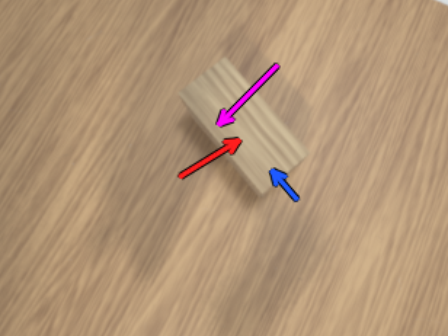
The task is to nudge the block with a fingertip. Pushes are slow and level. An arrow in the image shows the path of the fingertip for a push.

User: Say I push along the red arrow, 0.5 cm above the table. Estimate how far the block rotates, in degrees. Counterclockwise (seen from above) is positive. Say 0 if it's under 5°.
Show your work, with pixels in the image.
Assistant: The push goes from [181, 176] to [238, 140].
In the image, it goes mostly right.
The center of mass is at [243, 131]. Projected to the push's height, it's at [243, 137].
The push's line passes through the center of mass.
Pushing right, through the center of mass, slides it with almost no turn.
Answer: 0
